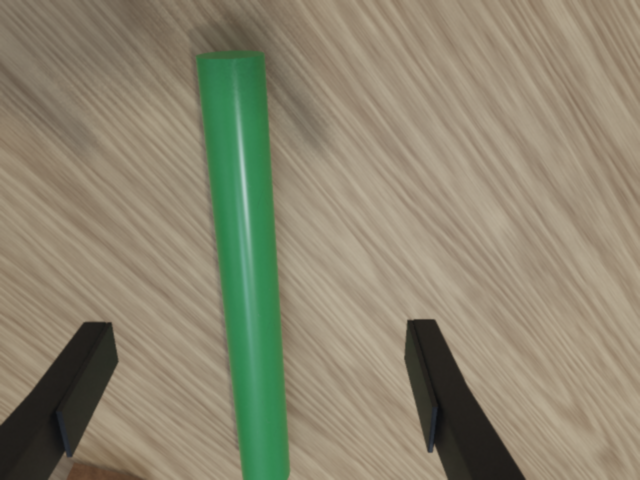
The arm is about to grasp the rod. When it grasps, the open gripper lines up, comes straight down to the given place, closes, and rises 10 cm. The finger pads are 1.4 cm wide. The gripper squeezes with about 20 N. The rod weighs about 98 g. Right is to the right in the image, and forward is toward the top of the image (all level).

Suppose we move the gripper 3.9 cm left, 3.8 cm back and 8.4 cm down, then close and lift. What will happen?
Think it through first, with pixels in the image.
Open fingertips: (97, 304) and (284, 303)
Their height above the table: 1.4 cm
Way in: clear.
The fingers overlap it by 1.2 cm from their tips.
Width at the pads: 2.4 cm
Once gripped, the pads press on it about 5° from head-on.
Weight: about 98 g
Center of mass: (251, 298), 0.2 cm horizontally from the middle of where it's gripped
The pads can hold that.
Answer: It's held firmly, and lifts cleanly.

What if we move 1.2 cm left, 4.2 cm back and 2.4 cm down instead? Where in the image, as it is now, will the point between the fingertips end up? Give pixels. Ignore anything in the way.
(237, 399)

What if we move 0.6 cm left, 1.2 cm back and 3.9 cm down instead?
(253, 305)

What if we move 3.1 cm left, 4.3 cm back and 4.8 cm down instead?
(196, 361)
